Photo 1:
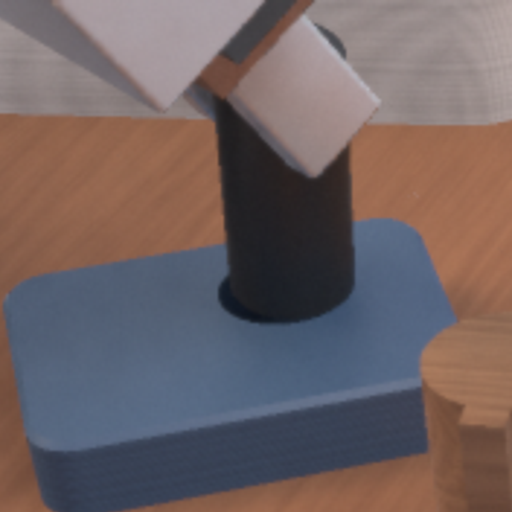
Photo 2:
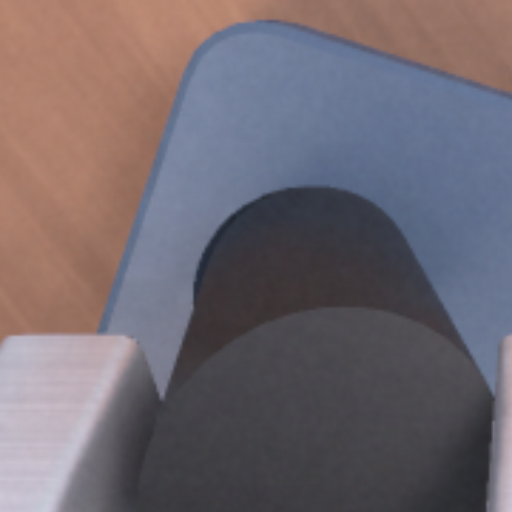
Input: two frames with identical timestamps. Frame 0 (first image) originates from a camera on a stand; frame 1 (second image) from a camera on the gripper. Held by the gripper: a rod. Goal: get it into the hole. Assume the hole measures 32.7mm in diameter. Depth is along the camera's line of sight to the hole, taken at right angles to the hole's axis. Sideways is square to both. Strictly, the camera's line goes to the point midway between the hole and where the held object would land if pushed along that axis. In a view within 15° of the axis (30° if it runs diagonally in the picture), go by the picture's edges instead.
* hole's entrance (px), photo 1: [285, 288]
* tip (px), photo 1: [292, 279]
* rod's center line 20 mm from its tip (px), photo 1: [288, 212]
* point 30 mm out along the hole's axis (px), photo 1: [267, 178]
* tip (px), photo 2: [312, 289]
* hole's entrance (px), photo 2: [306, 296]
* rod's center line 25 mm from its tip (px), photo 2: [317, 343]
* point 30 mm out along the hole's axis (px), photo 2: [270, 368]
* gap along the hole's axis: 2.5 mm
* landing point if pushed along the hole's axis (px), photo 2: [314, 285]
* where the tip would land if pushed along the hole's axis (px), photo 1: [293, 287]
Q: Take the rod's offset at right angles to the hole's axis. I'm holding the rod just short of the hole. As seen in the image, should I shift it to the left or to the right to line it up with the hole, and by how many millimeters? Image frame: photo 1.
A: To the left, 2.0 mm
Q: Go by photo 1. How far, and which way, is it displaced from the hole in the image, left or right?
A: 2.0 mm right
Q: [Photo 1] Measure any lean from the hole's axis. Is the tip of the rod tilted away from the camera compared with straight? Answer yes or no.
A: yes
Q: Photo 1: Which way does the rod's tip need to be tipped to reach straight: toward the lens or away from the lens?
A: Toward the lens, by 8.0°.
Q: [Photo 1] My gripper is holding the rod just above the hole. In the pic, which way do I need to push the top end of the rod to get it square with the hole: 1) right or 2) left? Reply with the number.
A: 2
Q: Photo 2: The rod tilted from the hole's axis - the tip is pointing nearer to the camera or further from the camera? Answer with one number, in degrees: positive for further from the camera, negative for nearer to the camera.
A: +4.4
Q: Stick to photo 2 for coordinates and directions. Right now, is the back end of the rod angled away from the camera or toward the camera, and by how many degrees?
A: Toward the camera, 4.4 degrees
